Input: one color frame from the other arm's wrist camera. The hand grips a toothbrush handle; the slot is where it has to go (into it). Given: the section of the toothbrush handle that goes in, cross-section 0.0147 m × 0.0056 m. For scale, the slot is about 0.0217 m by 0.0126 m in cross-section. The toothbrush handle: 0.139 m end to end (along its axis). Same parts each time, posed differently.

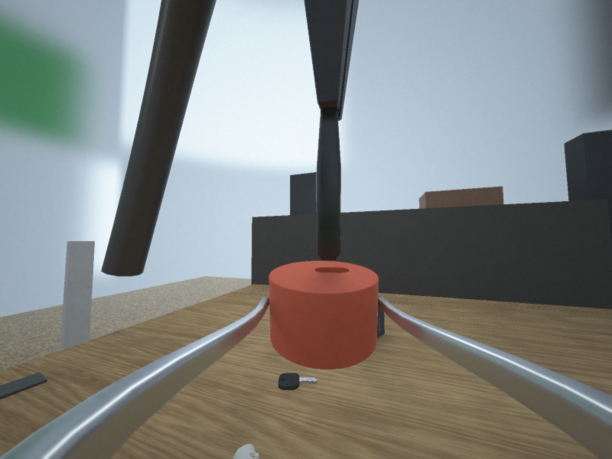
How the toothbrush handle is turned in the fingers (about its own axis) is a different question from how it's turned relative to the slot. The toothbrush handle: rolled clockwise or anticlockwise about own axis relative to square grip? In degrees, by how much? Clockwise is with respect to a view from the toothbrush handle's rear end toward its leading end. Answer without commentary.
Anticlockwise, 12°
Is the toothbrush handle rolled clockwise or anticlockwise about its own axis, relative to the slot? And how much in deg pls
0°
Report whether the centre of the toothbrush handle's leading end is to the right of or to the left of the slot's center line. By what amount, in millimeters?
Left, 2 mm

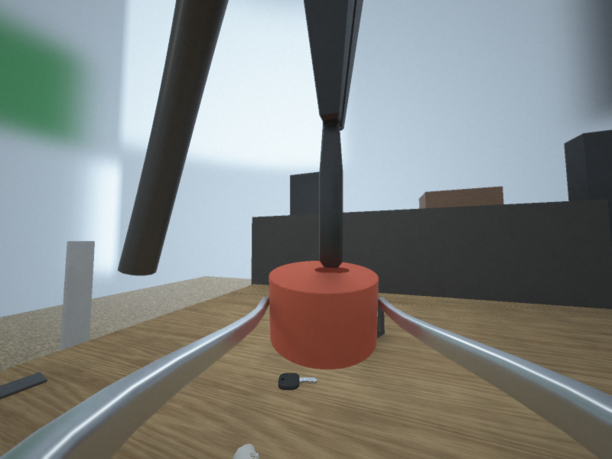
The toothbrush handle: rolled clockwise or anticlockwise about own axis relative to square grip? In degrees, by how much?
0°
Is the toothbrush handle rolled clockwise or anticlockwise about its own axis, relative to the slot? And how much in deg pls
Clockwise, 14°
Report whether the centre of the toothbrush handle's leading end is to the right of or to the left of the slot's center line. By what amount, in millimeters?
Left, 1 mm

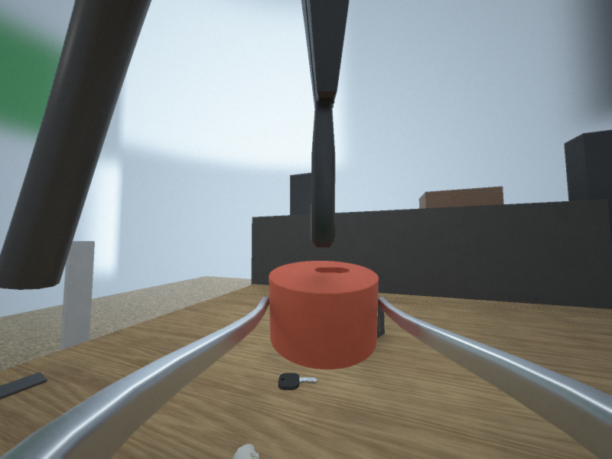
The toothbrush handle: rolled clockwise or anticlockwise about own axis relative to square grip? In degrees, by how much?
0°
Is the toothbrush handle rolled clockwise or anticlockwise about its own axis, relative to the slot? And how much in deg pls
Anticlockwise, 2°
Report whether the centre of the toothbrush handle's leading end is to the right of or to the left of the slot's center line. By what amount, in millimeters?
Left, 6 mm
